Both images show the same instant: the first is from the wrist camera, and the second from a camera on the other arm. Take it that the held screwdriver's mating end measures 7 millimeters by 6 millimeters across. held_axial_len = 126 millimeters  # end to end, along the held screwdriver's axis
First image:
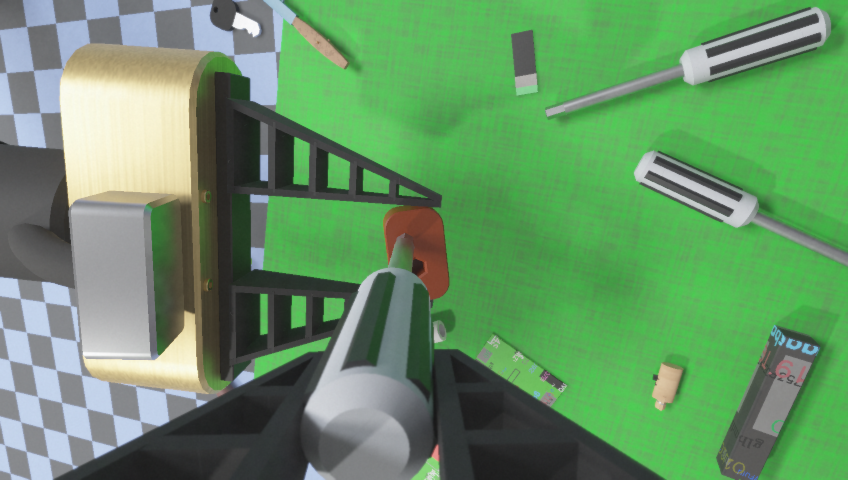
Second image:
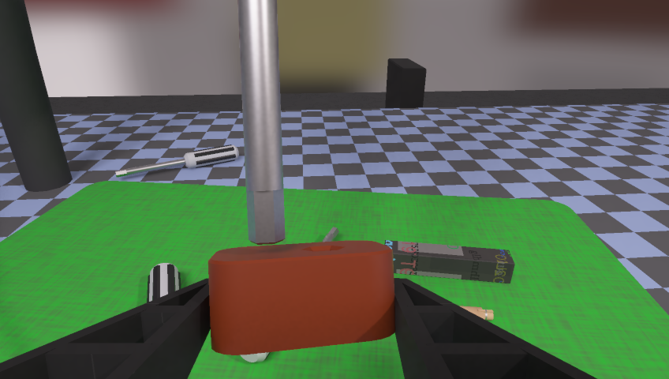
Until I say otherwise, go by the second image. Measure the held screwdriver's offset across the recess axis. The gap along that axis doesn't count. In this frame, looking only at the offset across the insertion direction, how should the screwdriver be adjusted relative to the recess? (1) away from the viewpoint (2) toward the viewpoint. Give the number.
1
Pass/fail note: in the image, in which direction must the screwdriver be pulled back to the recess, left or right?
Right
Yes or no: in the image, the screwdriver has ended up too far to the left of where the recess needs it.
Yes
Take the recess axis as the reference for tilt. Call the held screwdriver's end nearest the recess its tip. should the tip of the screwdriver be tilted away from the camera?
no
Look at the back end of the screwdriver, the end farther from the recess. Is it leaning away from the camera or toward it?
Toward it
